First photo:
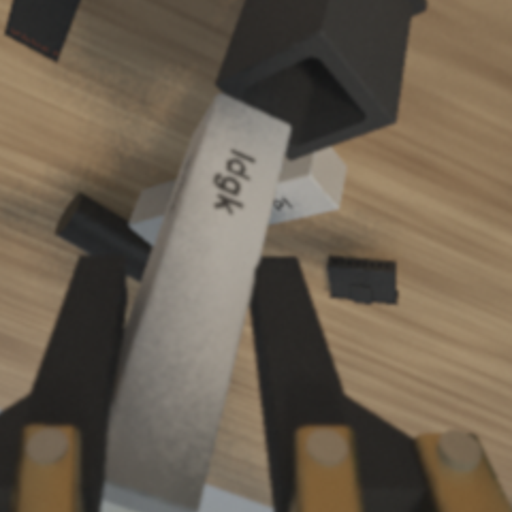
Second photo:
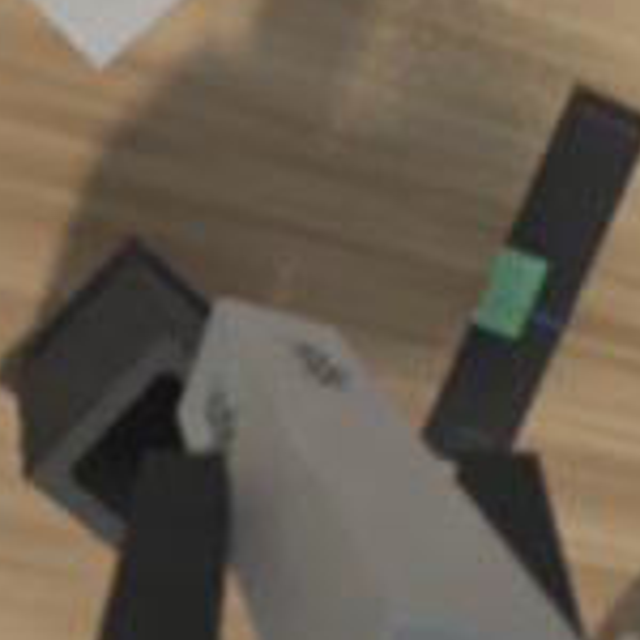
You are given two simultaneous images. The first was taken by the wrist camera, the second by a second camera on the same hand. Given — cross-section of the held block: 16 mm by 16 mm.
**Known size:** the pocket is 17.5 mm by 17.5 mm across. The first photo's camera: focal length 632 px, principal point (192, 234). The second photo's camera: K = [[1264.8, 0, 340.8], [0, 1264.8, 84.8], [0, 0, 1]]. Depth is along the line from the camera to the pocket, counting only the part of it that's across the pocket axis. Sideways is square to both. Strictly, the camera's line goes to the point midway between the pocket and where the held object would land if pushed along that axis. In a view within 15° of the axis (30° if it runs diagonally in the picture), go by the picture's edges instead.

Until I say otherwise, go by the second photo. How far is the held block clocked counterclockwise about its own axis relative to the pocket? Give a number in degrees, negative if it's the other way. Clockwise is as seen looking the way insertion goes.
26

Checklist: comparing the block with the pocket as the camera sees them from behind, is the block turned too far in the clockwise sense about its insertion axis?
No

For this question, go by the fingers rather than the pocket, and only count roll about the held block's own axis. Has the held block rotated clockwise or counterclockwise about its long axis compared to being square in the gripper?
clockwise

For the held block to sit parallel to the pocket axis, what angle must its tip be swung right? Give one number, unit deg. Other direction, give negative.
-1

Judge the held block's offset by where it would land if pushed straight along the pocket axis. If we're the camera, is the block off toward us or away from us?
toward us

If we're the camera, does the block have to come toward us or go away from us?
away from us

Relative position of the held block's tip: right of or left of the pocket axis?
right

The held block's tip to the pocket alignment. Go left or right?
left

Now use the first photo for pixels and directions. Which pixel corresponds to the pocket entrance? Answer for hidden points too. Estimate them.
(303, 105)

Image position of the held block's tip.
(239, 131)

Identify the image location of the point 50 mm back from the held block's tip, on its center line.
(172, 358)

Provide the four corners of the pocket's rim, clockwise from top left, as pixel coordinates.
(238, 91), (315, 53), (370, 119), (293, 148)

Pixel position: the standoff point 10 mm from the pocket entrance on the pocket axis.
(293, 145)

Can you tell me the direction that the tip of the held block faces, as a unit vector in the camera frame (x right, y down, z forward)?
[0.26, -0.81, 0.52]

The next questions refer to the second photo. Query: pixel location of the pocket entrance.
(167, 463)

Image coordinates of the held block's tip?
(257, 372)

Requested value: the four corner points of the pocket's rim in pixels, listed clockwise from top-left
(166, 365), (267, 453), (168, 560), (63, 474)

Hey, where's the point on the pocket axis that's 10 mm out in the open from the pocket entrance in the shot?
(179, 499)

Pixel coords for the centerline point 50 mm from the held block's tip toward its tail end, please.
(370, 578)

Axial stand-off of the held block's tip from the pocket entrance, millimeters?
0 mm

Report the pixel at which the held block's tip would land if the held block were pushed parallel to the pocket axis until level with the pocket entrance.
(257, 371)

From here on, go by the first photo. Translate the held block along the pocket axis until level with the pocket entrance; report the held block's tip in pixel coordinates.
(240, 130)
